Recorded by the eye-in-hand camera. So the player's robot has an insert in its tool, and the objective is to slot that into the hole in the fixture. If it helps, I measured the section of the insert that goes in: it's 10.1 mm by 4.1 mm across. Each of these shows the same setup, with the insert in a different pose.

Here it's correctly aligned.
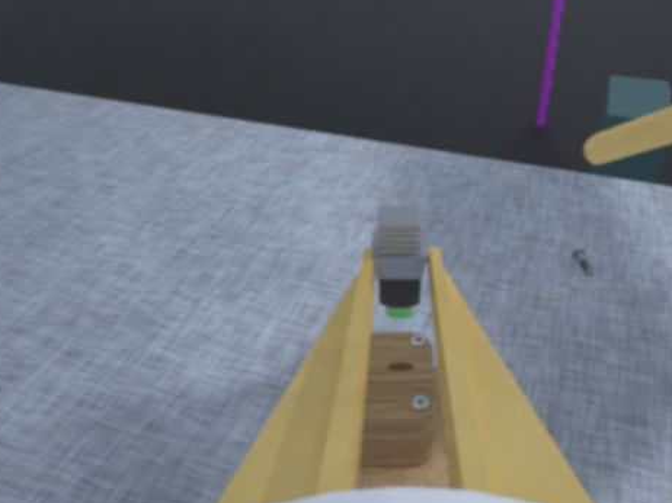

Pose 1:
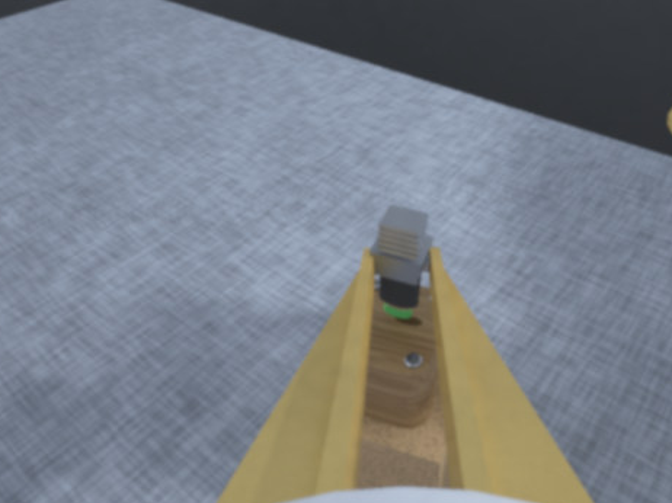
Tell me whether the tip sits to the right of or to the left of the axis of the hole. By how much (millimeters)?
4 mm left
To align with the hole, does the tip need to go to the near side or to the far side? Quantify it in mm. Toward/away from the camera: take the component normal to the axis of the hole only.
2 mm to the near side
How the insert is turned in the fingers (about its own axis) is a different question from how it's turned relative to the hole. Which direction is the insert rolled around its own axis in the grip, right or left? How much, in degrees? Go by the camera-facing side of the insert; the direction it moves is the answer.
18° left
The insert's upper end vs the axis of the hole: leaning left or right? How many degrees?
4° right
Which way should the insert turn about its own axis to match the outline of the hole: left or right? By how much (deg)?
1° left
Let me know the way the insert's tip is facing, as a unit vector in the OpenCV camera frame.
[-0.04, 0.77, 0.63]

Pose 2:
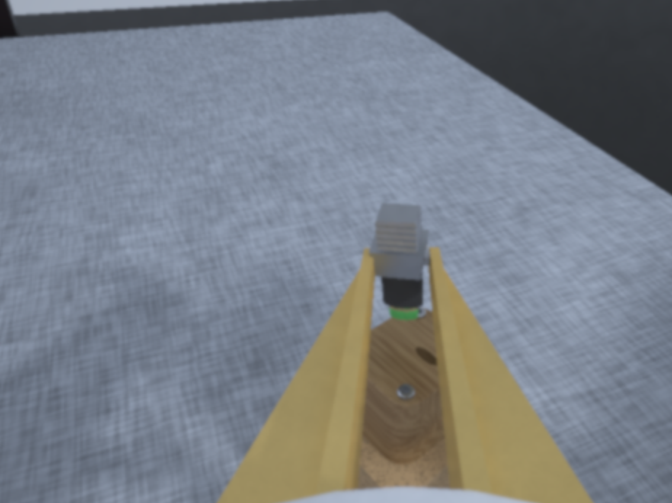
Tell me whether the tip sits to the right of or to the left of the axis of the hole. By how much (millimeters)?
9 mm left
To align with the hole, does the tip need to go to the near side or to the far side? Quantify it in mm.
7 mm to the near side
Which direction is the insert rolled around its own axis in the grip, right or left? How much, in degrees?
10° left
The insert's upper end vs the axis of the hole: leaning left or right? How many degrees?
5° left
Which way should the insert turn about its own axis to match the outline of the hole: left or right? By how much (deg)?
38° left
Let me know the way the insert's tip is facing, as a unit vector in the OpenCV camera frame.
[0.05, 0.83, 0.56]

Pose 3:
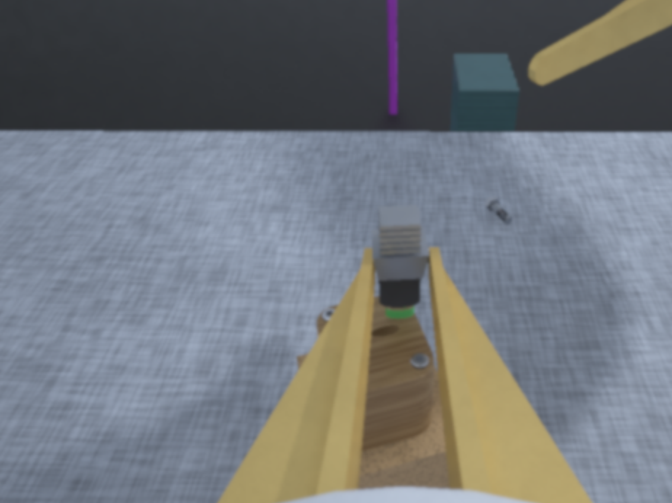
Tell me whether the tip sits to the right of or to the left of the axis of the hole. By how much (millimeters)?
5 mm right
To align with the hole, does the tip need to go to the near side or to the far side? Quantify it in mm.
5 mm to the near side
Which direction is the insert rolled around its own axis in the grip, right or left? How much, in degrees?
4° right
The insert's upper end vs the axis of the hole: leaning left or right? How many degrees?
0°
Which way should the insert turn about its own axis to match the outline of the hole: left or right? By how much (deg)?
13° right
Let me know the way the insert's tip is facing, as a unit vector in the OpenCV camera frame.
[0.01, 0.80, 0.60]

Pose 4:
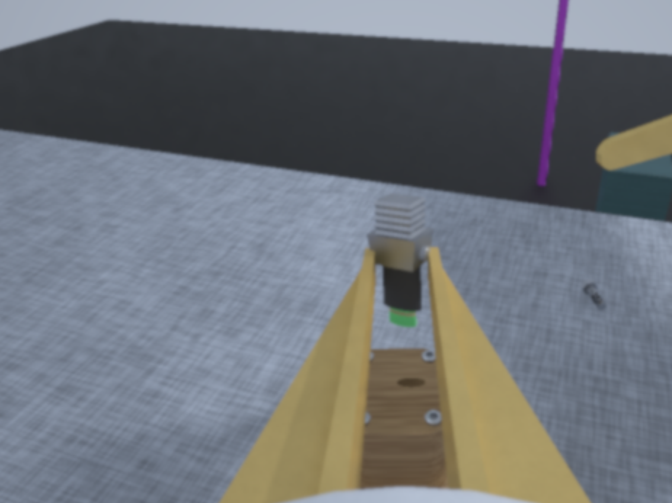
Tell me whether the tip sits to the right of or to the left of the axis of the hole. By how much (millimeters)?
3 mm left
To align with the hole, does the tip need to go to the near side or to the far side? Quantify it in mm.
1 mm to the near side
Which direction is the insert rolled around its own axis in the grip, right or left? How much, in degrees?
28° left
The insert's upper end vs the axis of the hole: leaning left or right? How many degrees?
1° left
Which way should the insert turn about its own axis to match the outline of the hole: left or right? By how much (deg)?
28° right
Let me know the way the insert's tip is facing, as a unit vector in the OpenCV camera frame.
[0.02, 0.96, 0.28]

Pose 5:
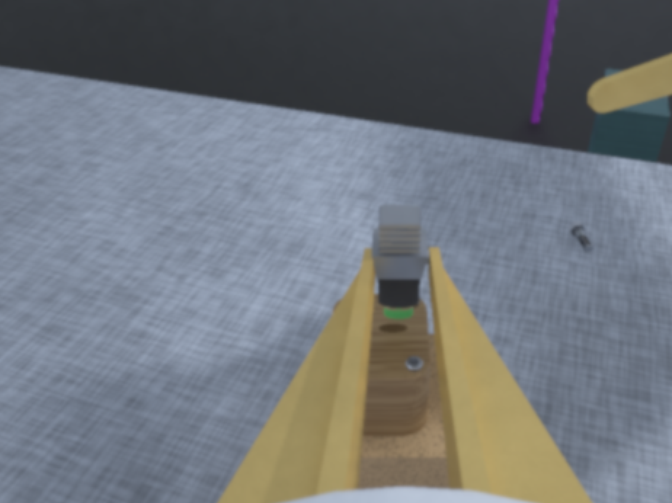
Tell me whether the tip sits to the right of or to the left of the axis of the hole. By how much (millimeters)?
2 mm right
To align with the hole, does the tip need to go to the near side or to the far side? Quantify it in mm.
0 mm
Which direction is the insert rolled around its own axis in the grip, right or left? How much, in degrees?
0°
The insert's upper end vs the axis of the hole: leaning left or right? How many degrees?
1° right
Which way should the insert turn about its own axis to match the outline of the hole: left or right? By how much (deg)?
0°
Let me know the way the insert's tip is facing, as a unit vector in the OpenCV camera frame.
[-0.01, 0.81, 0.59]

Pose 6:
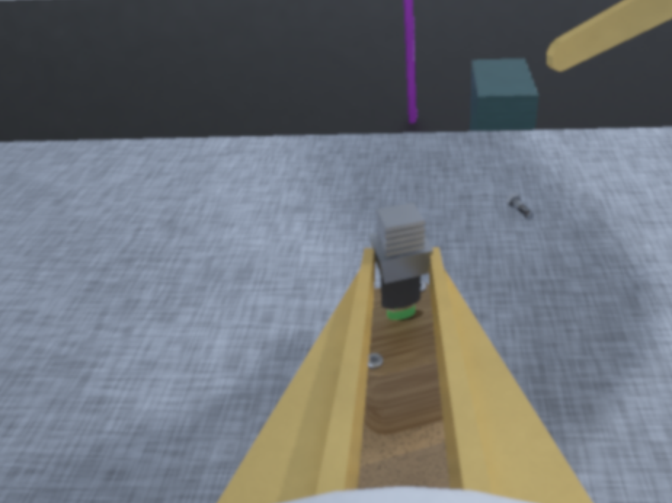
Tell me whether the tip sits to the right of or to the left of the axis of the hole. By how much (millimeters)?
3 mm left
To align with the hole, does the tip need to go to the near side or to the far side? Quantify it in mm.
0 mm
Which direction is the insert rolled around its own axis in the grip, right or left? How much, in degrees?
17° right
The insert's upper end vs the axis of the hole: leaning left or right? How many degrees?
2° right
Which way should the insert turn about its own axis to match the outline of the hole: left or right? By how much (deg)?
1° left
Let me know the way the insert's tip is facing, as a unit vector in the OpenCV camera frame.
[0.01, 0.81, 0.59]

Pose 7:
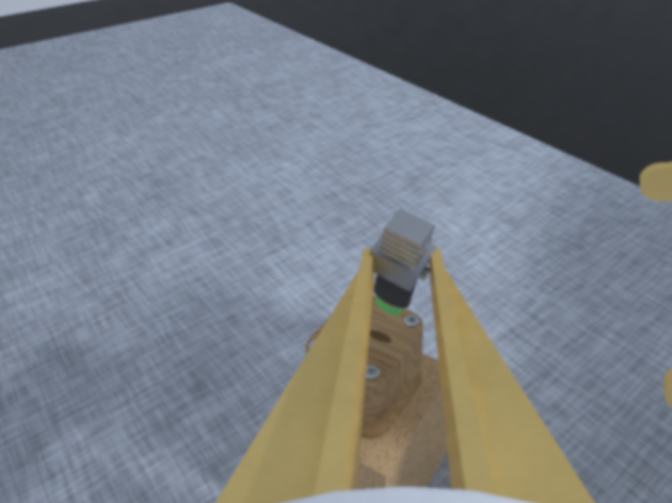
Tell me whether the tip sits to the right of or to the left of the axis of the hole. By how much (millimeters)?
3 mm right
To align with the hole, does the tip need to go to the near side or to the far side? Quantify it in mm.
2 mm to the far side
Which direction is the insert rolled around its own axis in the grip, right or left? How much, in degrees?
28° left
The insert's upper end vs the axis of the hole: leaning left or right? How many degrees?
9° right
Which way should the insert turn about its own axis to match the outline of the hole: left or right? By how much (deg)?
4° left
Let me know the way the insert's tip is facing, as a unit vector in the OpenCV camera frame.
[-0.16, 0.69, 0.71]
